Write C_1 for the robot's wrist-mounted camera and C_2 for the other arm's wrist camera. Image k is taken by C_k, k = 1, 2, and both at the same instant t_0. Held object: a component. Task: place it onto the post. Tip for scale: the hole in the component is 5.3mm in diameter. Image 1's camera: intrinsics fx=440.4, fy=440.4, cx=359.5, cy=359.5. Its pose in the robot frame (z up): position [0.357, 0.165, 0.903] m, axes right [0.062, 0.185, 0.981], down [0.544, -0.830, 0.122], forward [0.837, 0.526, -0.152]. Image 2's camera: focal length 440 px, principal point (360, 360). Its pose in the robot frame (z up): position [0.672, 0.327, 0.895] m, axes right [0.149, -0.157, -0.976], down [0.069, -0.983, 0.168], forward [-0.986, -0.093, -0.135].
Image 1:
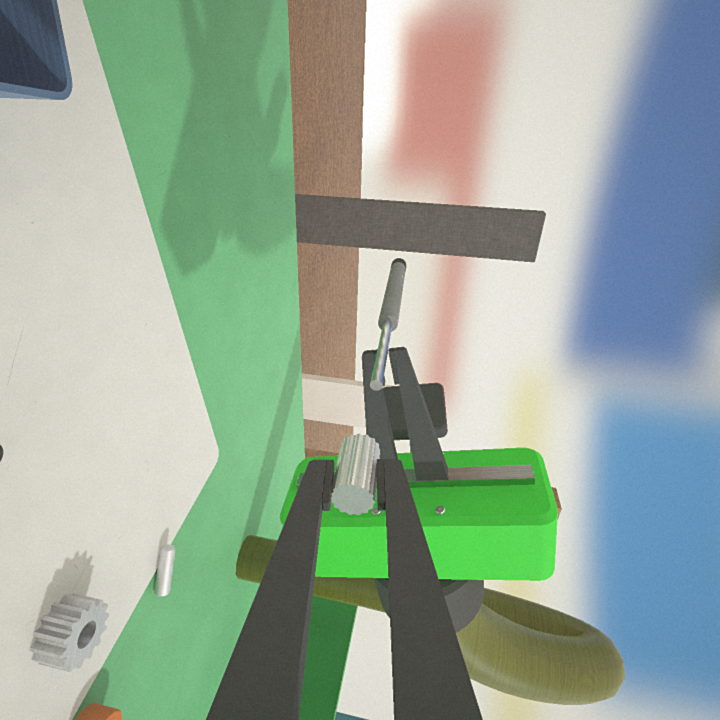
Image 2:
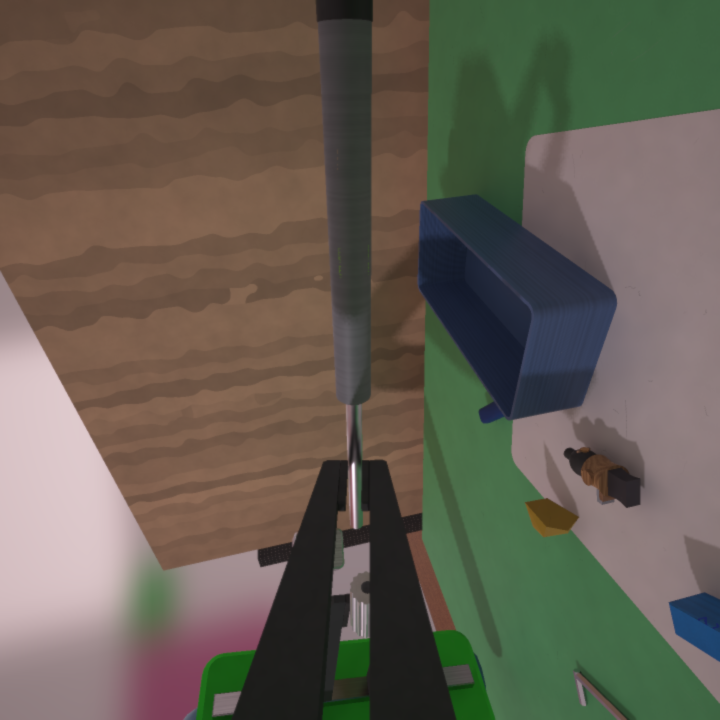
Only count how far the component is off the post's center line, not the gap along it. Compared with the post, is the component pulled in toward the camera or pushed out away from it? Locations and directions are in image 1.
Pushed out
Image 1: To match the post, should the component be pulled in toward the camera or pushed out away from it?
Pulled in
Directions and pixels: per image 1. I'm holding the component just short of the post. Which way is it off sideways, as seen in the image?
Left.
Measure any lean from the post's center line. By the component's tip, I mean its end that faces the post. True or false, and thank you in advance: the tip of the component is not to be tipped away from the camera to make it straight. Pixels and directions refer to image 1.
False
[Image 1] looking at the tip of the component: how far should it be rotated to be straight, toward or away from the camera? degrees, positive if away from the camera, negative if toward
+2.1°
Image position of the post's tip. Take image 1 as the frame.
(376, 385)
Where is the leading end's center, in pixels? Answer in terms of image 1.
(360, 448)
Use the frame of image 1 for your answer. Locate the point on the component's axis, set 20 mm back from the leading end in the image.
(353, 492)
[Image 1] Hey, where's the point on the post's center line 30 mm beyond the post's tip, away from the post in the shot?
(367, 432)
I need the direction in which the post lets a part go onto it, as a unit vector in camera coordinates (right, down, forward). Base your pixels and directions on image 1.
[0.13, -0.49, 0.86]
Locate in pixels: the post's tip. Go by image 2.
(356, 523)
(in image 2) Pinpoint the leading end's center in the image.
(367, 587)
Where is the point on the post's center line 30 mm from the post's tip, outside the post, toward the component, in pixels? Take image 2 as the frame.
(357, 570)
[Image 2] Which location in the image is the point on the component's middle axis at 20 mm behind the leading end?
(366, 616)
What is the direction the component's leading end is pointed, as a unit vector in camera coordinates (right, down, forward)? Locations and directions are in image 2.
[0.00, -0.87, -0.49]
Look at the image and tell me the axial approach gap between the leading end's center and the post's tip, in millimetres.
29 mm
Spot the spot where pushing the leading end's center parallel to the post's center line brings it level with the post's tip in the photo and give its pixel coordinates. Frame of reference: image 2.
(367, 541)
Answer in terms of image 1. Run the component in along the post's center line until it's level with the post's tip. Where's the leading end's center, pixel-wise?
(369, 402)
